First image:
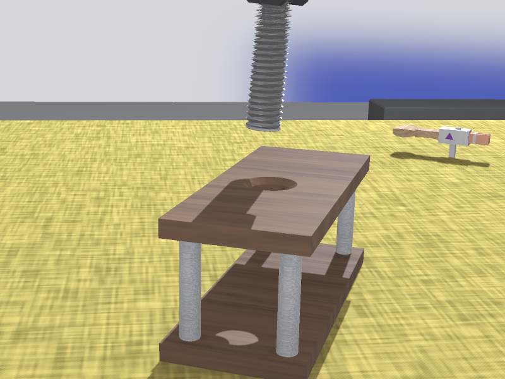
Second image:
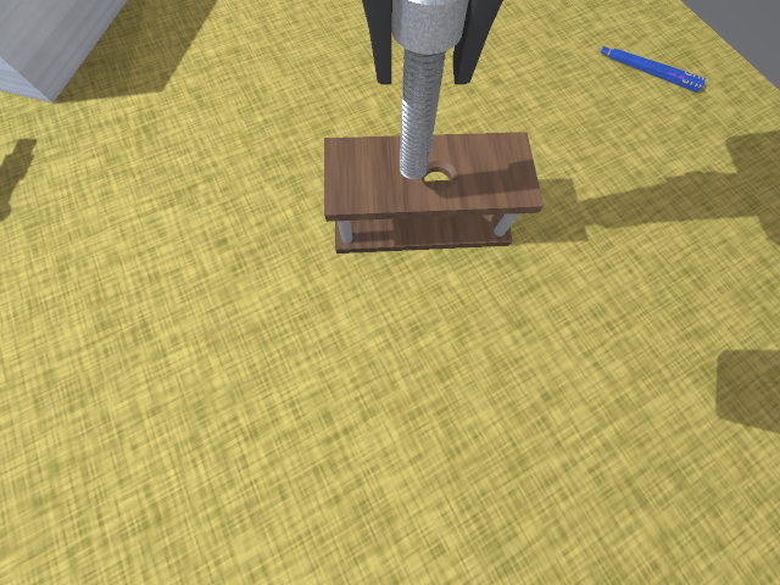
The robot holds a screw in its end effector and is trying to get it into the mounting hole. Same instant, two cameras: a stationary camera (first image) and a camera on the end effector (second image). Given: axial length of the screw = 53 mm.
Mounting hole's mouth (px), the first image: (270, 183)
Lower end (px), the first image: (263, 128)
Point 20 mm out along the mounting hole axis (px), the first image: (272, 107)
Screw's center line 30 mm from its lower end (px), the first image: (273, 16)
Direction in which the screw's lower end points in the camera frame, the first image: [-0.09, 0.96, 0.26]
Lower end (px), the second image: (413, 168)
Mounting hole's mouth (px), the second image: (439, 175)
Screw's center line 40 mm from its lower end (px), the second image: (425, 45)
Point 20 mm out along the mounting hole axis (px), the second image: (449, 136)
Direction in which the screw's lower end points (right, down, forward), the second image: [0.00, 0.35, 0.94]
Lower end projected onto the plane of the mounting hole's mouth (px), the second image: (410, 189)
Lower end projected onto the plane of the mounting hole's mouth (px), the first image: (261, 171)

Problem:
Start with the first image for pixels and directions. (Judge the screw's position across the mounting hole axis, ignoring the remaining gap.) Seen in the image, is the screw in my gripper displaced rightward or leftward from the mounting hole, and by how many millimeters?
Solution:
Leftward, 2.4 mm

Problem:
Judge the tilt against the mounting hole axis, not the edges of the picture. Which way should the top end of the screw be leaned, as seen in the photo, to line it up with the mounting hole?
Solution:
Left

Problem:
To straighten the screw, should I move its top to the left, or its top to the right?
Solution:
Top to the left

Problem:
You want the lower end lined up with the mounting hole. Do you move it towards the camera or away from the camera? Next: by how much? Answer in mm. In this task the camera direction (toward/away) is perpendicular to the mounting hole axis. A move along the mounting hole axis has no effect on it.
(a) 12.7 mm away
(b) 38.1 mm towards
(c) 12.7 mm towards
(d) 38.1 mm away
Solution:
c

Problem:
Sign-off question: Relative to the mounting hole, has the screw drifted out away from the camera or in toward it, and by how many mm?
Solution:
Out away from the camera, 12.7 mm

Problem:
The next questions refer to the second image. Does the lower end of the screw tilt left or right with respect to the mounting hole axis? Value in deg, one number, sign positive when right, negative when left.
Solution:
2.3

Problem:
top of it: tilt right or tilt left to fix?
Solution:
right
